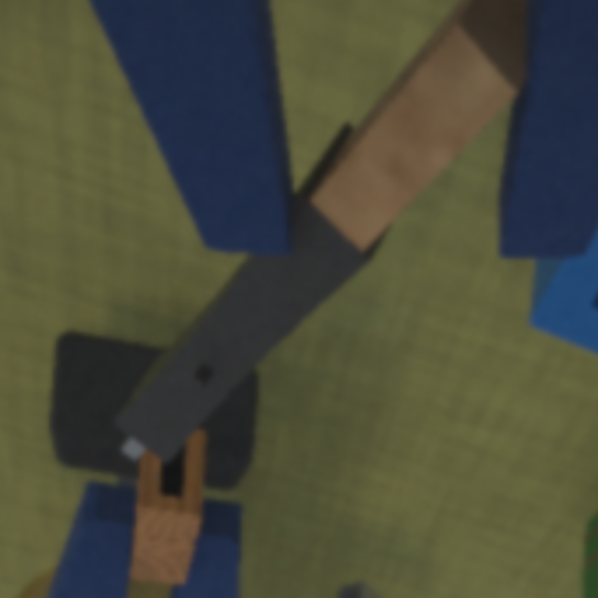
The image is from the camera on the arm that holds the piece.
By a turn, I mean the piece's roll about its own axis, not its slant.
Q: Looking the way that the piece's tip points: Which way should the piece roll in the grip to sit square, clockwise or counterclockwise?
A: Counterclockwise
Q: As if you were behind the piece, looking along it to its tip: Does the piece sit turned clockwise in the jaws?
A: Yes
